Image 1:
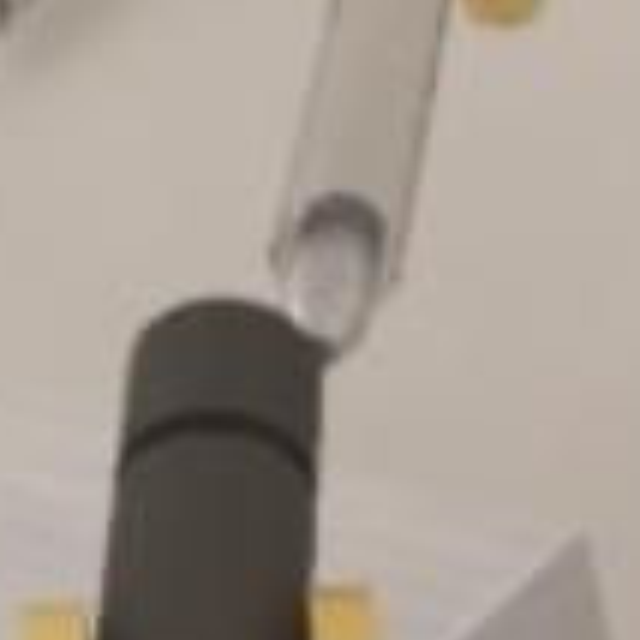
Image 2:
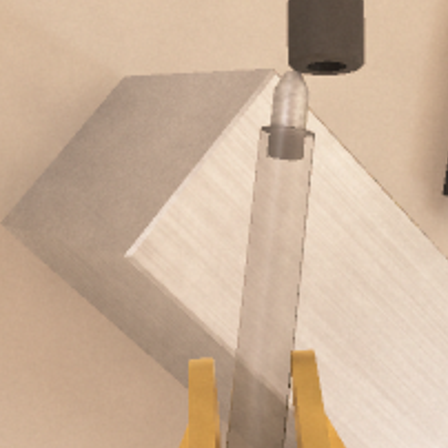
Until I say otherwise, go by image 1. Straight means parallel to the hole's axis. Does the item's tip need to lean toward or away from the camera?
It needs to lean away from the camera.
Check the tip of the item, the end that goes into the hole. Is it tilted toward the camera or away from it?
Toward the camera
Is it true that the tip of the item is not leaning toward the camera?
No
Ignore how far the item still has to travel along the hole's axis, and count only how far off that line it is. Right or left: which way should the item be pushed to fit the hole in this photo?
It should be pushed to the left.
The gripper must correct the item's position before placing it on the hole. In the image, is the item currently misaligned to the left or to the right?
To the right
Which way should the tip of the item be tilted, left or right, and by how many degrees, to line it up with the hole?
Right, 5.8 degrees
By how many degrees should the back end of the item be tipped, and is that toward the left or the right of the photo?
5.8°, toward the left.
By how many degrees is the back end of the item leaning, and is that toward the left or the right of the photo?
5.8°, toward the right.
